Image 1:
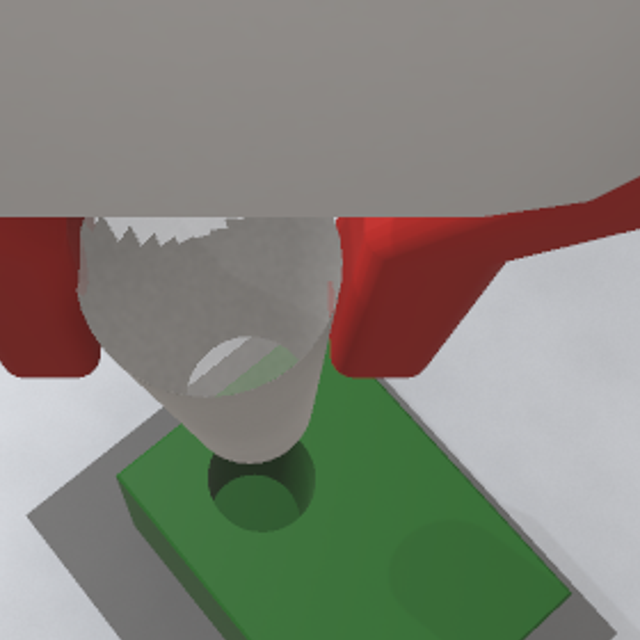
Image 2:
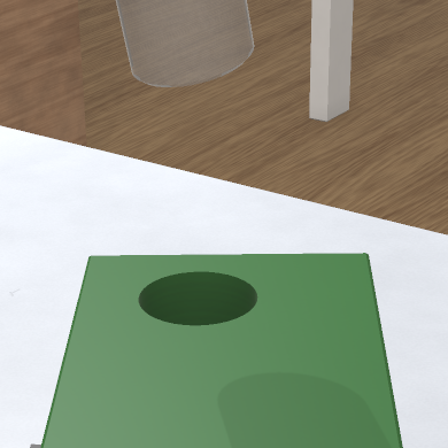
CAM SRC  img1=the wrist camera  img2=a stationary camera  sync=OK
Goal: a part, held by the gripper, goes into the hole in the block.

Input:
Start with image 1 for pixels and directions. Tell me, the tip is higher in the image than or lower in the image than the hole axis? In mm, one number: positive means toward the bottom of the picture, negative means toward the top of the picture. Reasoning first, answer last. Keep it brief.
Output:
Tip at x=249, y=400, hole at x=261, y=477
Gap along the axis ≈ 45.0 mm
Pushed straight in, it lands at x=243, y=457
Its miss has a component of 19.7 px toward the top of the picture
Scale that way ≈ 4.66 px/mm
Offset = 19.7 / 4.66 = 4.2 mm
So: -4.2
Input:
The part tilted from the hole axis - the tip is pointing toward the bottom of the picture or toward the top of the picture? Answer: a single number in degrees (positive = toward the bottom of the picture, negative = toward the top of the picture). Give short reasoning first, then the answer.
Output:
Tip at x=249, y=400
50 mm back along its center line: x=238, y=362
If it were straight, that would be at x=259, y=300
The difference has a component of 60.0 px toward the bottom of the picture
At about 6.95 px/mm, that's 60.0 / 6.95 = 8.6 mm
Its tail end leans asin(8.6 / 50) = 10° that way, so its tip points toward the top of the picture
So: -10
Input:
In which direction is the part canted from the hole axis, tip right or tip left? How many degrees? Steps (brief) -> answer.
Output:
Tip at x=249, y=400
50 mm back along its center line: x=238, y=362
If it were straight, that would be at x=259, y=300
The difference has a component of 21.8 px left
At about 7.35 px/mm, that's 21.8 / 7.35 = 3.0 mm
Its tail end leans asin(3.0 / 50) = 3° that way, so its tip points right
So: 3° right
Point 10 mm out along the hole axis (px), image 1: x=263, y=467
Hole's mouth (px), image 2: x=197, y=297
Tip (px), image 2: x=193, y=62
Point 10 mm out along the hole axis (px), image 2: x=196, y=250
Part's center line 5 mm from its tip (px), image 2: x=188, y=37
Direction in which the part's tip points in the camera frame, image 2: [0.25, 0.82, 0.52]
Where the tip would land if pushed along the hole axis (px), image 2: x=197, y=284
